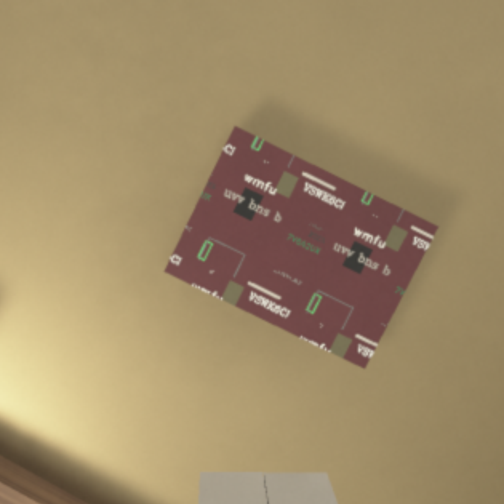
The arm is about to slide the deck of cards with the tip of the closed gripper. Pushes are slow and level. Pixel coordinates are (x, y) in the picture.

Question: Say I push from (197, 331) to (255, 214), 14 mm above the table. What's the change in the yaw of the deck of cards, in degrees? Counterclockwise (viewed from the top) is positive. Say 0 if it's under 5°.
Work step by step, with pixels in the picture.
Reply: In the picture, it goes mostly up.
The center of mass is at (298, 247).
The push's line passes left of the center of mass.
Pushing up, left of the center of mass, turns it clockwise.
Answer: -38
